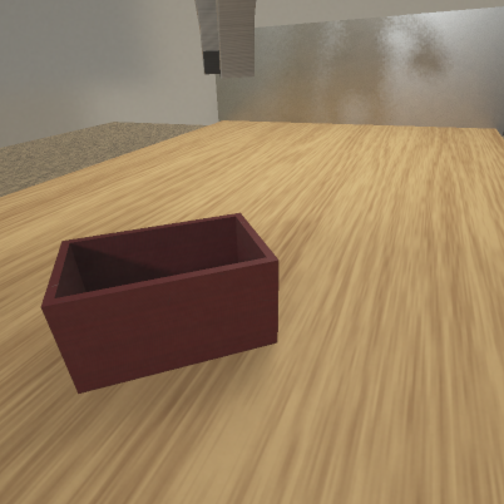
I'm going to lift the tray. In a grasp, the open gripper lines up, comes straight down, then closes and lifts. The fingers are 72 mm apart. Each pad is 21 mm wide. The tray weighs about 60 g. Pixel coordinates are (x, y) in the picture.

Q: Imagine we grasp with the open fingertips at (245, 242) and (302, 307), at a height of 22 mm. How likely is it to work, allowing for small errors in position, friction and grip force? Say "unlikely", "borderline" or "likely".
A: borderline
